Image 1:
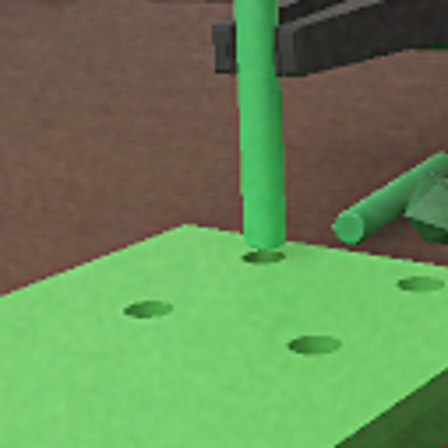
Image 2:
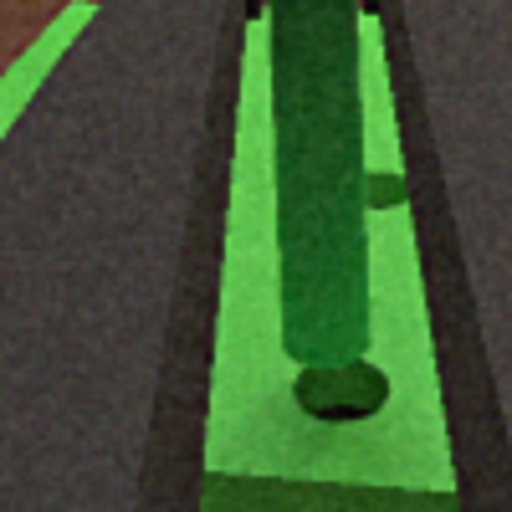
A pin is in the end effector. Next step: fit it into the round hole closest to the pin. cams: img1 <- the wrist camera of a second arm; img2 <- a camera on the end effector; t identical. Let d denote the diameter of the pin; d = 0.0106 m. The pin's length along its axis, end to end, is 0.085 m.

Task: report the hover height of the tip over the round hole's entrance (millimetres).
4.1 mm
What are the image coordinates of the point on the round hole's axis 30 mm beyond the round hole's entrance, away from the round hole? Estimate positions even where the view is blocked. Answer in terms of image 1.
(259,142)
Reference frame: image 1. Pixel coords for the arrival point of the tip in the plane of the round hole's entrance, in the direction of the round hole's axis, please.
(266,259)
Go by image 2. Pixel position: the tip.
(326,345)
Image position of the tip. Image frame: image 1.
(265,244)
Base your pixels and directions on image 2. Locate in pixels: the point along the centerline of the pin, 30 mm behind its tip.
(316,93)
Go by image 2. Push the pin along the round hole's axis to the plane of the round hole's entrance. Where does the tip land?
(328,379)
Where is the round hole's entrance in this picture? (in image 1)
(263,257)
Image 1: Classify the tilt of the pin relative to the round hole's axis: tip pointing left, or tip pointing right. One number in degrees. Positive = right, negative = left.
0
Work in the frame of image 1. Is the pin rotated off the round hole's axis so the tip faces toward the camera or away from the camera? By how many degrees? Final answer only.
0 degrees
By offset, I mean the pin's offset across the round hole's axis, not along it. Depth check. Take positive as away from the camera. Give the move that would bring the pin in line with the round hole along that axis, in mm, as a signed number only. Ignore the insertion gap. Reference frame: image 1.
+2.2
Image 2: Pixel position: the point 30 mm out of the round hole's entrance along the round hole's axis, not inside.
(332,134)
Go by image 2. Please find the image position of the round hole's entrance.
(341,388)
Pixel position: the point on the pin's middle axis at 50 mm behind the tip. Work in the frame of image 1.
(258,48)
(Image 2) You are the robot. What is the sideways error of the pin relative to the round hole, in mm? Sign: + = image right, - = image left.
-1.5 mm
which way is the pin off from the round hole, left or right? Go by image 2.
left
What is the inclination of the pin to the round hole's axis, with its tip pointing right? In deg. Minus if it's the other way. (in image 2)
0
